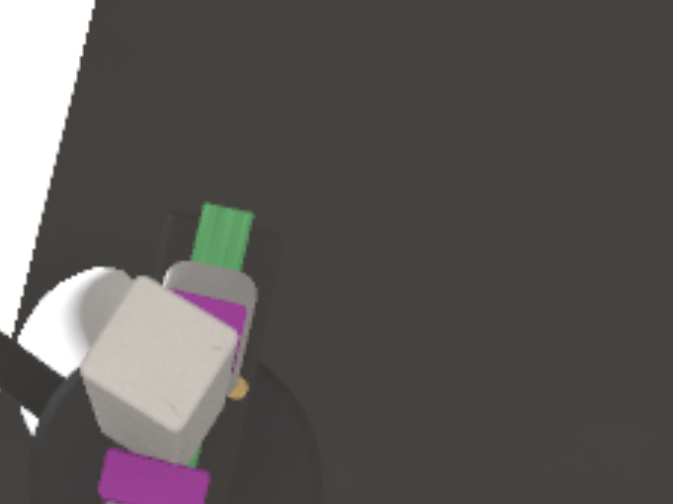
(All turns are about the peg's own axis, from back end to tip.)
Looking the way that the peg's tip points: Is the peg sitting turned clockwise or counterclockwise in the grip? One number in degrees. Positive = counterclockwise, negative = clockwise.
19
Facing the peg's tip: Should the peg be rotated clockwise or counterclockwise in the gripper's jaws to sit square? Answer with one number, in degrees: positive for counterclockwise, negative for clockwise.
19
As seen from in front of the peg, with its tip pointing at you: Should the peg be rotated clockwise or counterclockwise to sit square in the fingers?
counterclockwise
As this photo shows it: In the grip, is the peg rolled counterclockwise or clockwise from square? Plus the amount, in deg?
19° clockwise
